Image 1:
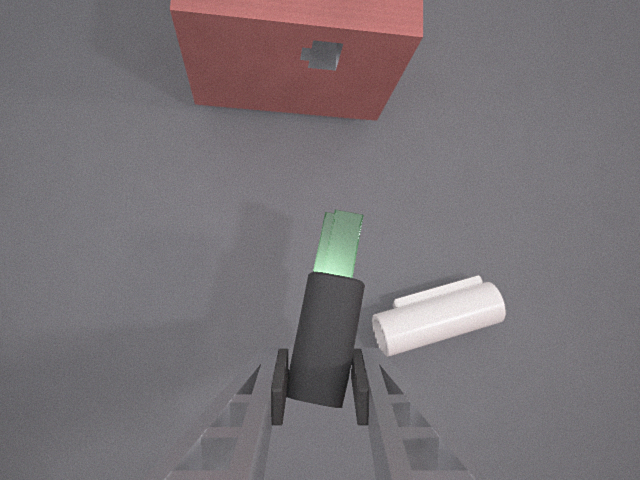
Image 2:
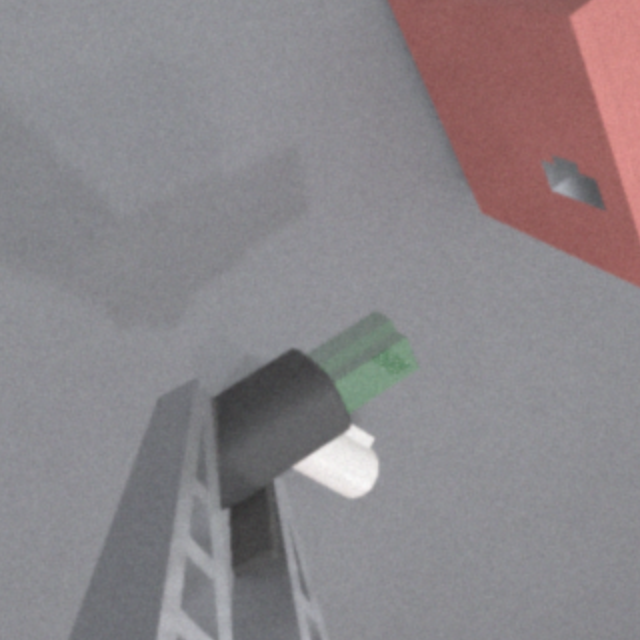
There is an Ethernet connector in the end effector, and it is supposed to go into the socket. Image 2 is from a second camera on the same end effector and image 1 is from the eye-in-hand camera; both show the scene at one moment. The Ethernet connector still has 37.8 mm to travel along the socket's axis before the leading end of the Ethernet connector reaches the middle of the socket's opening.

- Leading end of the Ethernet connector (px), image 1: [348, 218]
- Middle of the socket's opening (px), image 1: [324, 56]
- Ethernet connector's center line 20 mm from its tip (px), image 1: [332, 301]
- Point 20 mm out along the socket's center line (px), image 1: [321, 135]
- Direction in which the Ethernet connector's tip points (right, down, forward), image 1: [0.19, -0.96, 0.22]
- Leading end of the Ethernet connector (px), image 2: [394, 340]
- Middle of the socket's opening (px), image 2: [572, 184]
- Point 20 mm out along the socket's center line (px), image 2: [481, 258]
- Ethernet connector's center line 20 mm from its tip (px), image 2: [298, 401]
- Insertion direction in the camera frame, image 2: [0.79, -0.61, 0.09]
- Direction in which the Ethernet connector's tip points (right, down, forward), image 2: [0.85, -0.49, 0.18]
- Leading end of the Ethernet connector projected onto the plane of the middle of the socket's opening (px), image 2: [558, 208]
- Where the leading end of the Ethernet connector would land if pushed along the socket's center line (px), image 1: [352, 72]

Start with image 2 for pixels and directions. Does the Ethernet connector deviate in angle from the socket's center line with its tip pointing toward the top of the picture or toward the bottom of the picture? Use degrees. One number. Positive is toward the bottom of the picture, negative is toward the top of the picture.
6

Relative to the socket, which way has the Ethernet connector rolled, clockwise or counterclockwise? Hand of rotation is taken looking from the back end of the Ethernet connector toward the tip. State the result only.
Counterclockwise

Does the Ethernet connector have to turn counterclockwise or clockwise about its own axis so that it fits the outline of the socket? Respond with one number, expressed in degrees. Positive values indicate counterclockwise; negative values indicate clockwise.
-7

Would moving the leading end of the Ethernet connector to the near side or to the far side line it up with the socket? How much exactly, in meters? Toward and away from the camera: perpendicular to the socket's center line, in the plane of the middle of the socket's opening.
0.0096 m to the near side

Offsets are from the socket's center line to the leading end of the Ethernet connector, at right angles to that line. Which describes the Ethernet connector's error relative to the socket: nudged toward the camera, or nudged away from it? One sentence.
It's nudged away from the camera.

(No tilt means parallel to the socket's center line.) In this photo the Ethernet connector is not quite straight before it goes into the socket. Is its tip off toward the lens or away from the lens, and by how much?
Away from the lens, 7°

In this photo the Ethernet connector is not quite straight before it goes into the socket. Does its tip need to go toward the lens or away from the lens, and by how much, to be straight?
Toward the lens, 7°
